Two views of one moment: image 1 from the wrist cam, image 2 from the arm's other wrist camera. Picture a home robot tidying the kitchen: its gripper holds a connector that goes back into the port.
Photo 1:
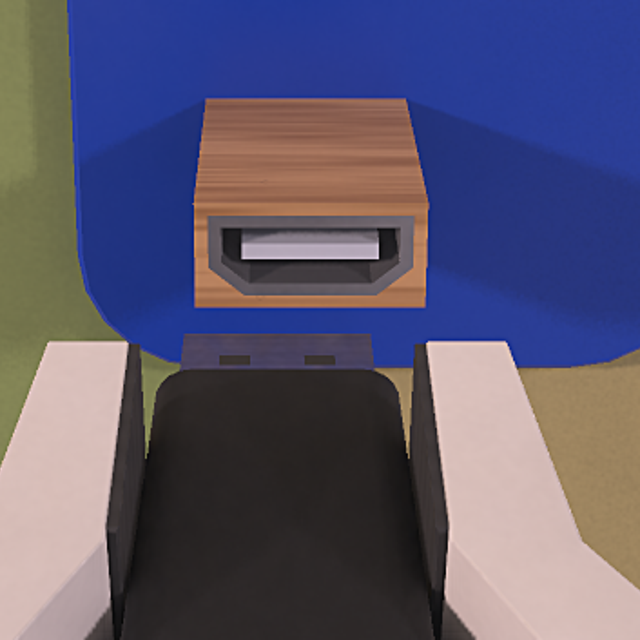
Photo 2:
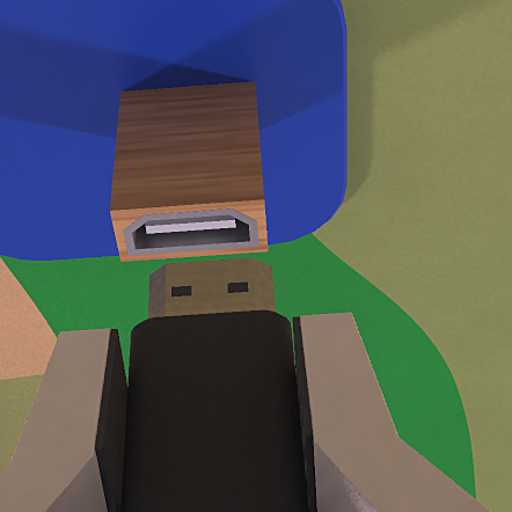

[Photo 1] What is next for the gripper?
Shift the connector 0.28 cm right and 0.35 cm toward the camera. Then slide it straight in.
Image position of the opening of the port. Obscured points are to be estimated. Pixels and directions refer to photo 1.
x=310, y=255
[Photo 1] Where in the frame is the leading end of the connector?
x=277, y=358
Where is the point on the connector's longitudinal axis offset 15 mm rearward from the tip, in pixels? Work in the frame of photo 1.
x=277, y=471
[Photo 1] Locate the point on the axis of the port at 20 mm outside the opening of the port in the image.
x=316, y=389
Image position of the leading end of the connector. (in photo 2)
x=210, y=271
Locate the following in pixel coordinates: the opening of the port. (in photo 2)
x=190, y=231
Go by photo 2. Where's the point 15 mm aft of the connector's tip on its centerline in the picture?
x=213, y=386
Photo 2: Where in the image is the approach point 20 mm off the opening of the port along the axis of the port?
x=190, y=367
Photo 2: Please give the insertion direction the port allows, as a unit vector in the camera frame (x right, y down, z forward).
[-0.02, -0.63, 0.77]
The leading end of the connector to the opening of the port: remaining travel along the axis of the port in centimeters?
0.98 cm
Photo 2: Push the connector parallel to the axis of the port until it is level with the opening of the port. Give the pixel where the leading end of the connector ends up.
x=209, y=209
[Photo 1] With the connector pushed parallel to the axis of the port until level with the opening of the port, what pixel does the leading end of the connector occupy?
x=277, y=295
